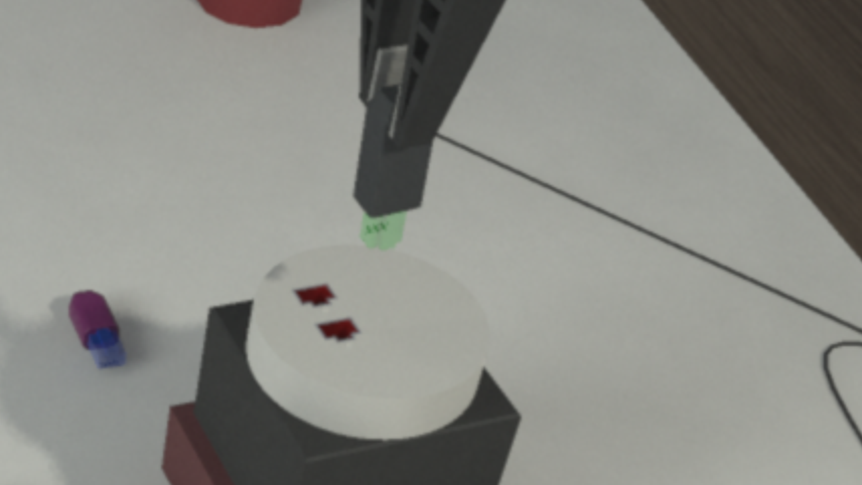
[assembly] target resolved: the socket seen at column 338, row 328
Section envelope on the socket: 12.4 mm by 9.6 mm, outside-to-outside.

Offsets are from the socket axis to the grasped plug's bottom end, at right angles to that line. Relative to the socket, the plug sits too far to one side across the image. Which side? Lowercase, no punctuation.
right

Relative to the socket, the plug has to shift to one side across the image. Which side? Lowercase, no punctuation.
left

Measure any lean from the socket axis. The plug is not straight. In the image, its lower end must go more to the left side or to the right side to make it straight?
left

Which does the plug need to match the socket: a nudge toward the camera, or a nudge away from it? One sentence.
It needs a nudge toward the camera.
